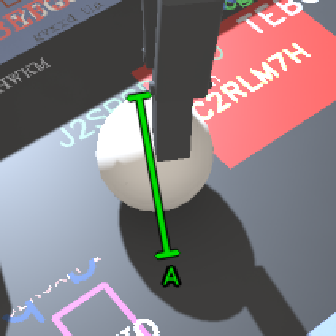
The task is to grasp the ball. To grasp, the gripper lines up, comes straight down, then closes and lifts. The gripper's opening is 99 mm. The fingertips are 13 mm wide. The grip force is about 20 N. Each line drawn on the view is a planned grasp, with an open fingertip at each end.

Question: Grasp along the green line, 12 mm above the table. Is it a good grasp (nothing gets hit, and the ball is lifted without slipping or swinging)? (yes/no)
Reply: yes
